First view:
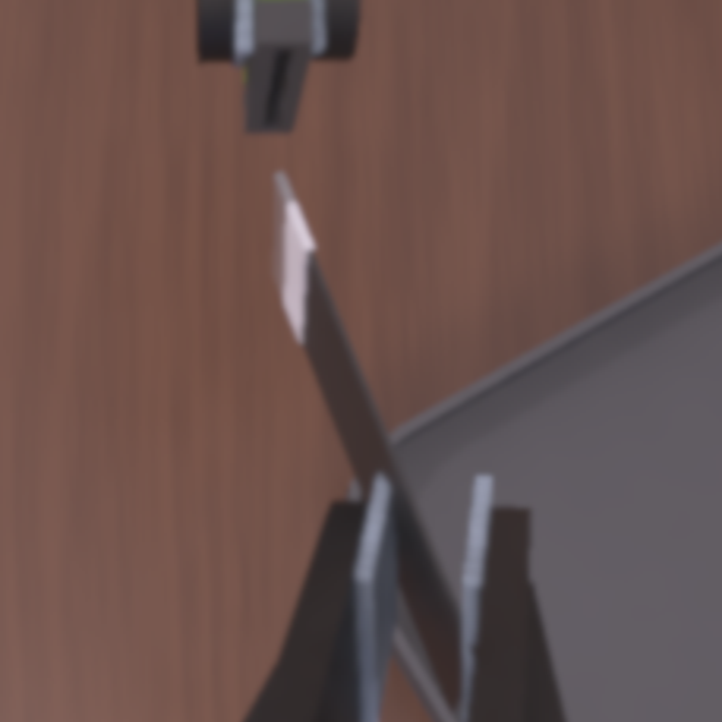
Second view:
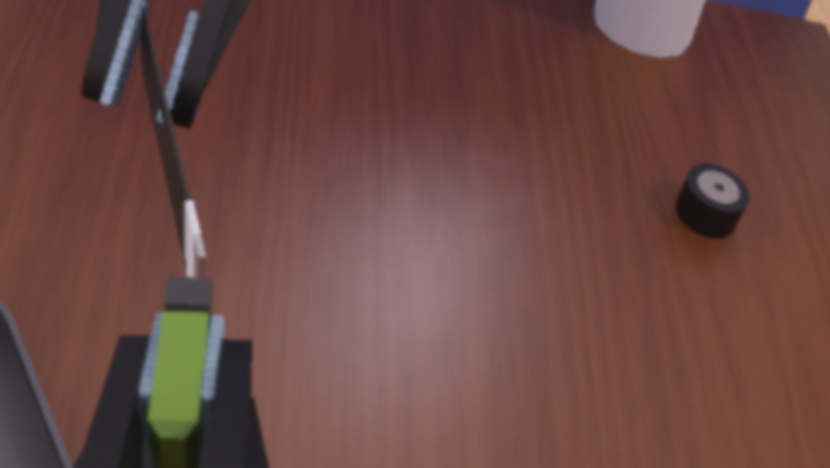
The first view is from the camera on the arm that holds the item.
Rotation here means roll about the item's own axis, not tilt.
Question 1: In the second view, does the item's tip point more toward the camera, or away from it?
toward
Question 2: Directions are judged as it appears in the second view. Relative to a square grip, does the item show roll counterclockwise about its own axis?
yes
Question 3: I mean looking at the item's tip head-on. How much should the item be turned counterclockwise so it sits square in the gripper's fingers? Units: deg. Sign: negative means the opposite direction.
-10
